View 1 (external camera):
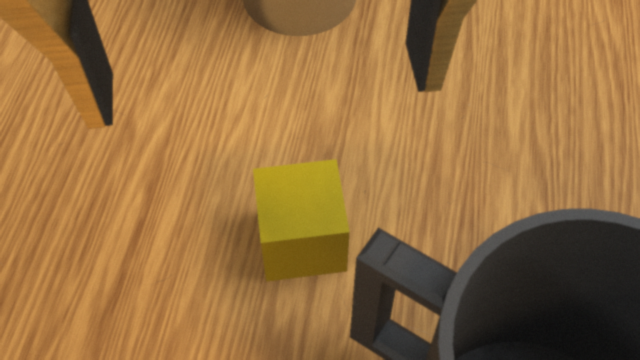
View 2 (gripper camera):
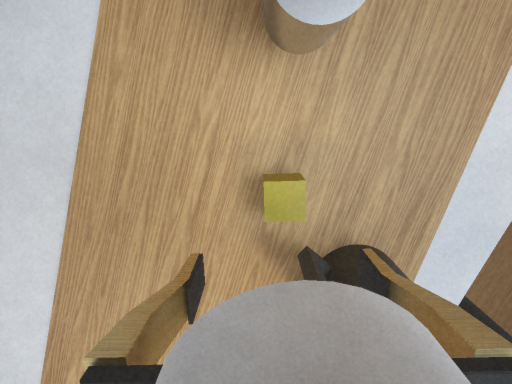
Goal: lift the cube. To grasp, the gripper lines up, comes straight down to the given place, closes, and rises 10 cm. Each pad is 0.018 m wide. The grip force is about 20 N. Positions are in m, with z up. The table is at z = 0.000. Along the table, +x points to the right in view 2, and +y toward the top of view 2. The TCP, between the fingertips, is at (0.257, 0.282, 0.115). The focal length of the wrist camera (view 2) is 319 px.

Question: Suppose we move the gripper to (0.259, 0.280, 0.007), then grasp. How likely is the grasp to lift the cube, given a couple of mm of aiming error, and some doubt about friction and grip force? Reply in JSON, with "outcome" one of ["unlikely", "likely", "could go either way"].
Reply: {"outcome": "likely"}
